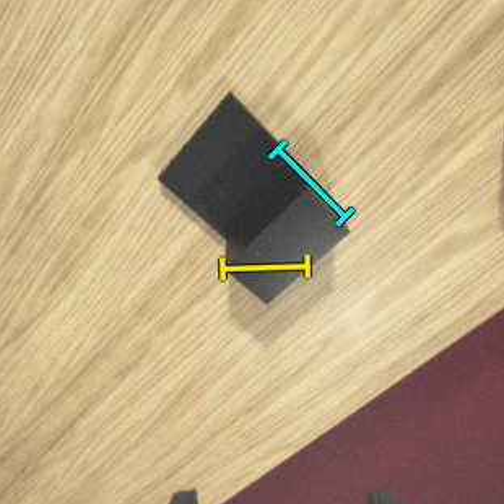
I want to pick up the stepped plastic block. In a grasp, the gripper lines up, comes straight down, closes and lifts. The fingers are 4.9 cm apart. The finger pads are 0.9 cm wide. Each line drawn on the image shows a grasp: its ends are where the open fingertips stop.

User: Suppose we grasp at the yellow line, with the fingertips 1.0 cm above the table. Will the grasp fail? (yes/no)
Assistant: yes
